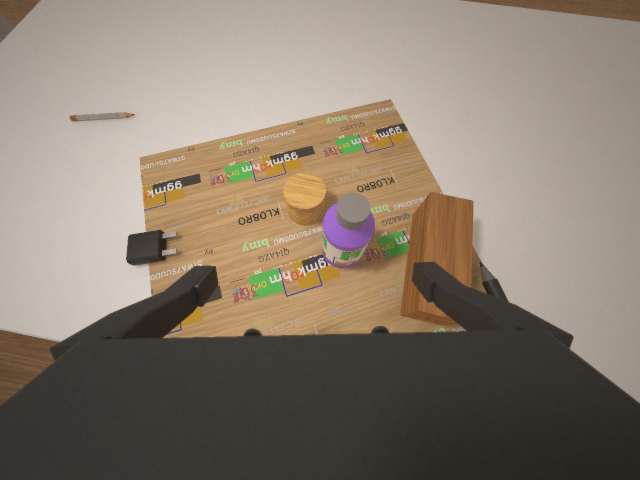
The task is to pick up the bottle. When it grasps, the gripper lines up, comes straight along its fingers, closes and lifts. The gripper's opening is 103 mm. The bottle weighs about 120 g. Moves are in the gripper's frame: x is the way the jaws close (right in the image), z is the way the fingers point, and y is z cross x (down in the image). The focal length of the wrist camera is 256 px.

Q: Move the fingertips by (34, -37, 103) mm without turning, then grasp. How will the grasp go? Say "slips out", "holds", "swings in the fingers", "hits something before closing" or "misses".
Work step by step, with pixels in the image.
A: Open fingertips: (293, 181) and (412, 179)
Their height above the table: 111 mm
Way in: clear.
Between the pads: nothing. They close 4 mm to the side of it.
Answer: misses
